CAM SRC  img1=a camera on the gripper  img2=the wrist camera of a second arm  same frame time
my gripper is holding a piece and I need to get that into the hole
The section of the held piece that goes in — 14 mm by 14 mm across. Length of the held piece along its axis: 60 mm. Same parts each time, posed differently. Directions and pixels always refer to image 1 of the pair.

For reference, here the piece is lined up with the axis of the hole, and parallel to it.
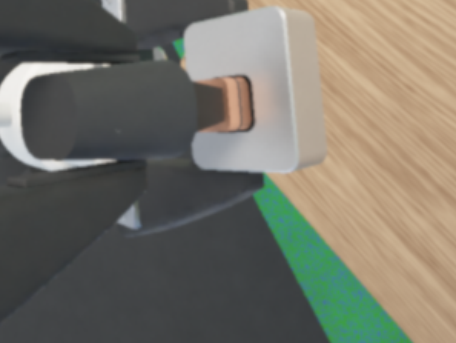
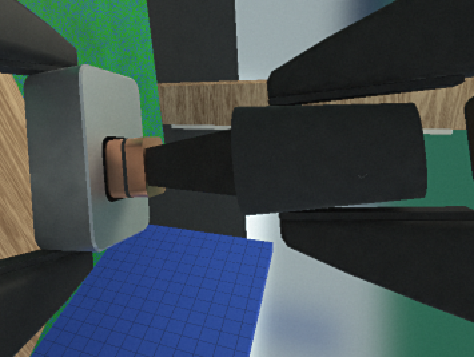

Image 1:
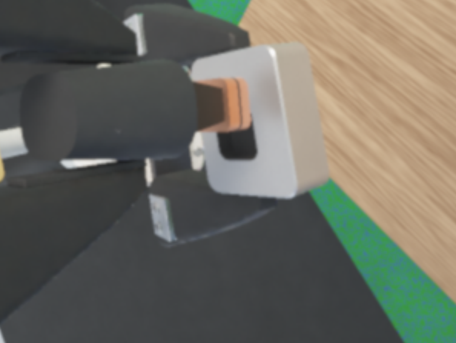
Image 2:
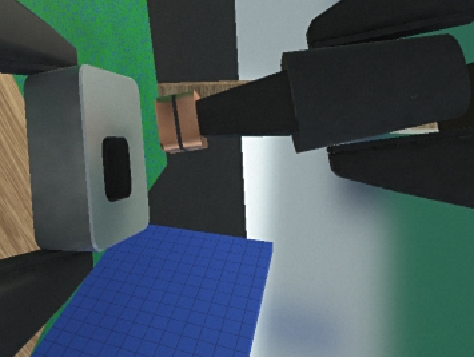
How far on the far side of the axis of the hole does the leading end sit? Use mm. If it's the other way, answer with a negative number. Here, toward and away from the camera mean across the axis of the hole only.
-9.8

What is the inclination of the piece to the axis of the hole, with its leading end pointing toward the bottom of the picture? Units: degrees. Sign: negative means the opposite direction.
3

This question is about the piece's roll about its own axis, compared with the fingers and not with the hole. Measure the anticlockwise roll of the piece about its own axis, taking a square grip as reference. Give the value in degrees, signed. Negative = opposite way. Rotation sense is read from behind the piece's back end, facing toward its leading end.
0

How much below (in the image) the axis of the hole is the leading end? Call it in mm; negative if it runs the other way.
-8.9

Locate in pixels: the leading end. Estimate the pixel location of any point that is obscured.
(229, 104)

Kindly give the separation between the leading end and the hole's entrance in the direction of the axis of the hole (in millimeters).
9.7 mm

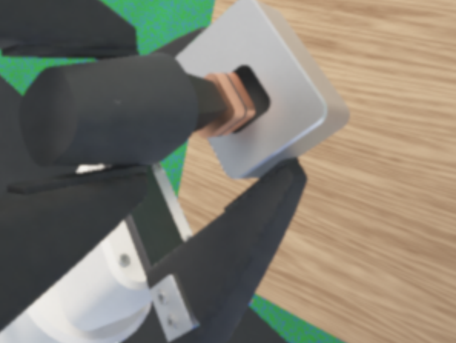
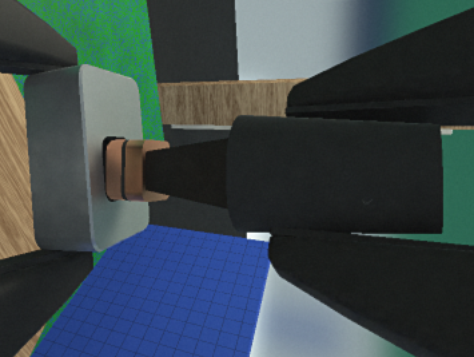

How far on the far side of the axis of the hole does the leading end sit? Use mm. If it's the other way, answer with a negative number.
1.6

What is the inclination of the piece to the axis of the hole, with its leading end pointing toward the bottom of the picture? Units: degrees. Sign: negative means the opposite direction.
-8

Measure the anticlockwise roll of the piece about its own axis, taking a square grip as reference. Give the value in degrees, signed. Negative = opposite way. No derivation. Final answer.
29

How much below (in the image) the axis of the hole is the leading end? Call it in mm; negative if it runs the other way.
2.0

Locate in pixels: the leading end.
(229, 104)

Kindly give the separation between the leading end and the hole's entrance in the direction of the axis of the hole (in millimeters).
2.1 mm

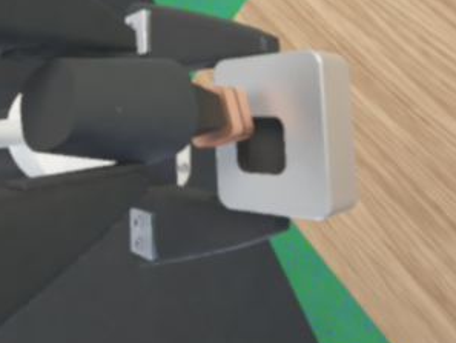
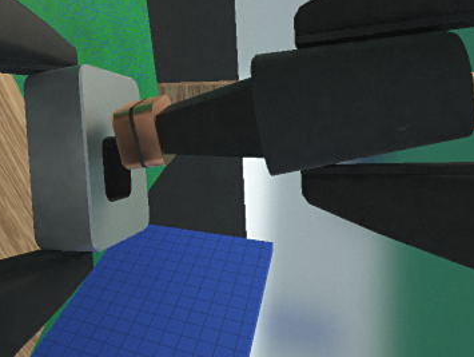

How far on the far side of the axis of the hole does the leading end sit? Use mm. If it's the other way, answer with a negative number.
5.0

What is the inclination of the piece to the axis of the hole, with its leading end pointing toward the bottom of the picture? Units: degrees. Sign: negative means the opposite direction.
3

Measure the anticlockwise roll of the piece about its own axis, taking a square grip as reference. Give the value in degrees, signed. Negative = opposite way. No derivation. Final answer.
15

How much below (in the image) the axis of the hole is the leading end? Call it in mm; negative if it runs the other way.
-8.0

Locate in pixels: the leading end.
(229, 117)

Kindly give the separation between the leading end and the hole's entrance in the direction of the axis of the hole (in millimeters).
5.7 mm
